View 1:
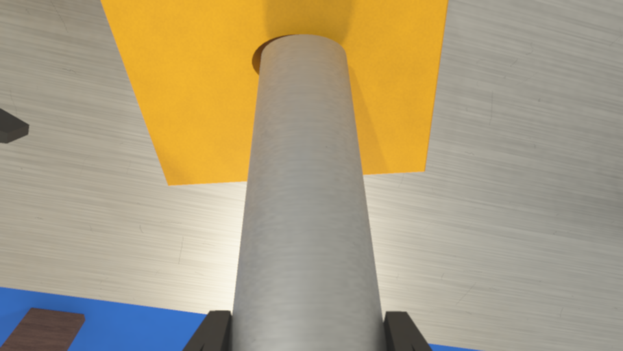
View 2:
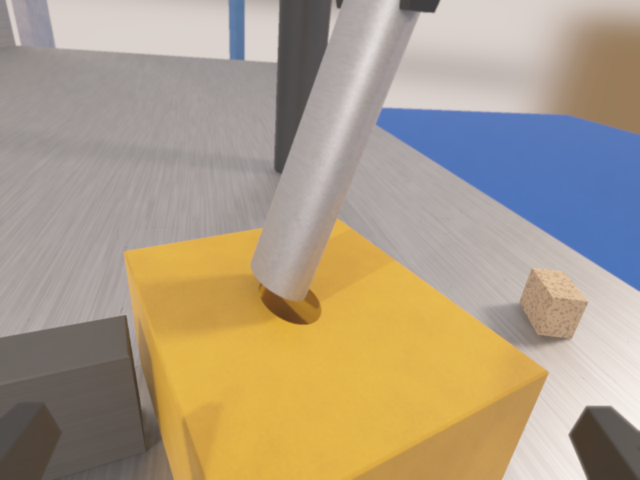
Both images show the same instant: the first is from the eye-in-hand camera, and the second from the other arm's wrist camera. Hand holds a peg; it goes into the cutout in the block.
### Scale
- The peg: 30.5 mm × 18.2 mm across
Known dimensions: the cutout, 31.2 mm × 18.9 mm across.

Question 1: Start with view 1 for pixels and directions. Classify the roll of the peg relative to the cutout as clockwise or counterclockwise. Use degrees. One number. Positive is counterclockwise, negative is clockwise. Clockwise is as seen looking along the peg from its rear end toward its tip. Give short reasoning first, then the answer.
Across its tip, its midline runs from [262, 57] to [345, 57]
Matched to the cutout, that would run from [262, 60] to [346, 55]
So it's rolled about 4° clockwise
Answer: -4

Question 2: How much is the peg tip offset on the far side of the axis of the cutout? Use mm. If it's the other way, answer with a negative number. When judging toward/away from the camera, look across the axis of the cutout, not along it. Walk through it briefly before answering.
View 1: tip at [304, 57], cutout at [292, 61]
View 2: tip at [277, 277], cutout at [289, 298]
Let g be the gap along the axis, d the offset away from view 1's camera, and s the offset to the right in view 1
s ≈ 4.0 mm
In view 1 it looks -1.8 mm out along the axis: 0.27 g + 0.96 d - 0.05 s = -1.8
In view 2 it looks 6.9 mm out along the axis: 0.82 g + 0.17 d + 0.55 s = 6.9
Solving: g = 6.5 mm, d = -3.5 mm
Answer: -3.5

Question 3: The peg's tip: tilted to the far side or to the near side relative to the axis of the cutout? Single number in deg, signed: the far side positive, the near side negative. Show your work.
If it were straight, the peg would be seen about 15° from end-on
It's seen about 34° from end-on
Its rear end leans 34 - 15 = 19° to the far side, so its tip points to the near side
Answer: -19

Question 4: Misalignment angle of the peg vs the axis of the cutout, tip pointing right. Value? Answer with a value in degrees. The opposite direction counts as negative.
-4
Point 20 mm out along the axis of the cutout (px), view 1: [290, 78]
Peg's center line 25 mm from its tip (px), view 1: [304, 105]
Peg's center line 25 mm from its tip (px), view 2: [302, 212]
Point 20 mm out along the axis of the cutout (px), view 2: [292, 248]
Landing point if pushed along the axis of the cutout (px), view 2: [277, 293]
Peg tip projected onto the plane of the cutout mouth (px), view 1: [304, 53]
